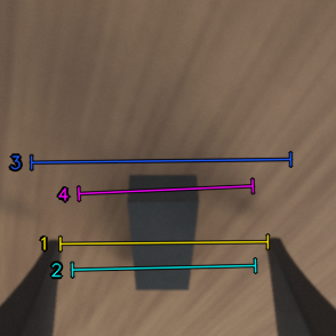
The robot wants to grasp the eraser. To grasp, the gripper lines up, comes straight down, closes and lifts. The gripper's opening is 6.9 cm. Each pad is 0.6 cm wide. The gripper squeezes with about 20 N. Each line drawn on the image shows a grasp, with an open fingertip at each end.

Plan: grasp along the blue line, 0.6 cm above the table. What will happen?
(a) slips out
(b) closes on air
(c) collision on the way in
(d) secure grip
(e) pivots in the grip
b
